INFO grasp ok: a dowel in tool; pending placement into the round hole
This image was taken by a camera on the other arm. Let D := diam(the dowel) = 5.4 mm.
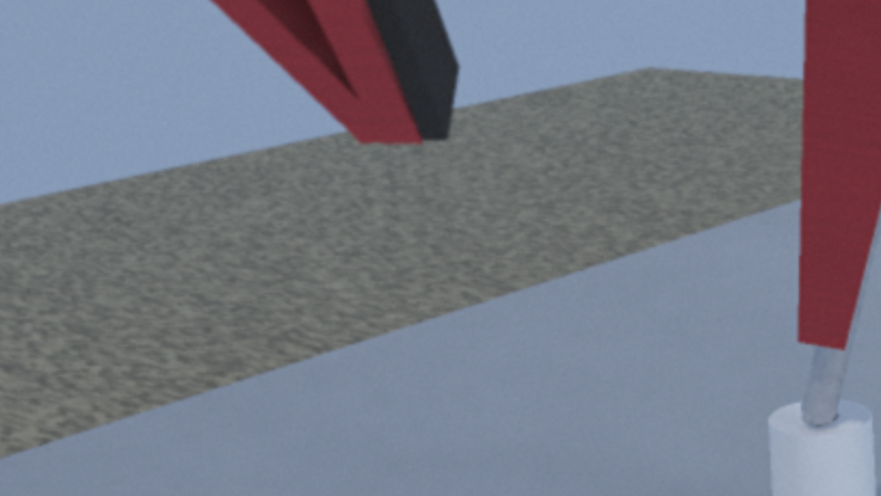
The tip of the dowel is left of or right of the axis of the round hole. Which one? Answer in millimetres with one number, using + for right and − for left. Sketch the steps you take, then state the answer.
Lower end at (815, 424), round hole at (820, 416)
Gap along the axis ≈ 0.4 mm
Pushed straight in, it lands at (815, 427)
Its miss has a component of 5.6 px left
Scale that way ≈ 6.72 px/mm
Offset = 5.6 / 6.72 = 0.8 mm
Answer: -0.8
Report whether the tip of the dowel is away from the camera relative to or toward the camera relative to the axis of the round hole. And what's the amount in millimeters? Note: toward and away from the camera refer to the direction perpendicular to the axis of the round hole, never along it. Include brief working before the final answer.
Lower end at (815, 424), round hole at (820, 416)
Gap along the axis ≈ 0.4 mm
Pushed straight in, it lands at (815, 427)
Its miss has a component of 10.3 px toward the camera
Scale that way ≈ 2.29 px/mm
Offset = 10.3 / 2.29 = 4.5 mm
Answer: 4.5 mm toward
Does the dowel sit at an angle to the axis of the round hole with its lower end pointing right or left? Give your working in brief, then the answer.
Lower end at (815, 424)
10 mm back along its center line: (830, 359)
If it were straight, that would be at (811, 359)
The difference has a component of 19.2 px right
At about 6.8 px/mm, that's 19.2 / 6.8 = 2.8 mm
Its tail end leans asin(2.8 / 10) = 16° that way, so its lower end points left
Answer: left
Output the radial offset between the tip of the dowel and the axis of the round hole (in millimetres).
4.6
